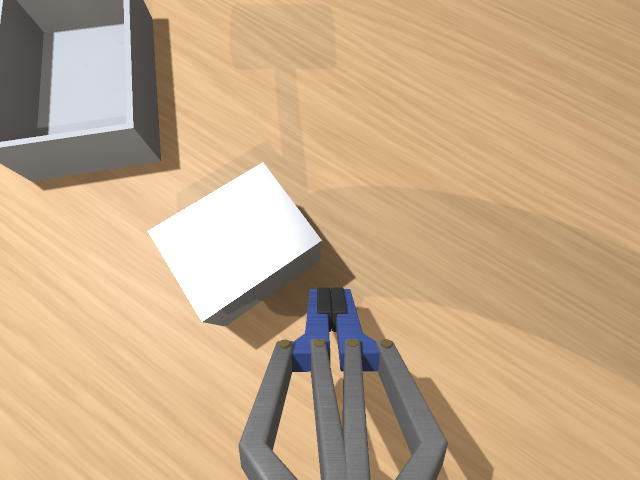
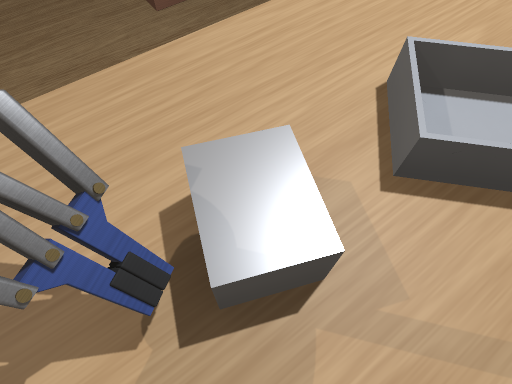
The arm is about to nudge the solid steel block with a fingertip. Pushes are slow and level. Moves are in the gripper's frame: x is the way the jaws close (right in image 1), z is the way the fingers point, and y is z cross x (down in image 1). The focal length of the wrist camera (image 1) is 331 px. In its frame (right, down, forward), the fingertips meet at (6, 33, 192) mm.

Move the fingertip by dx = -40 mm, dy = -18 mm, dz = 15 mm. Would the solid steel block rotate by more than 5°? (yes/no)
no

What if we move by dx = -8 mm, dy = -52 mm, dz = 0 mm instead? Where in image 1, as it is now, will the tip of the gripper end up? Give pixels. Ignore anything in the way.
(317, 212)
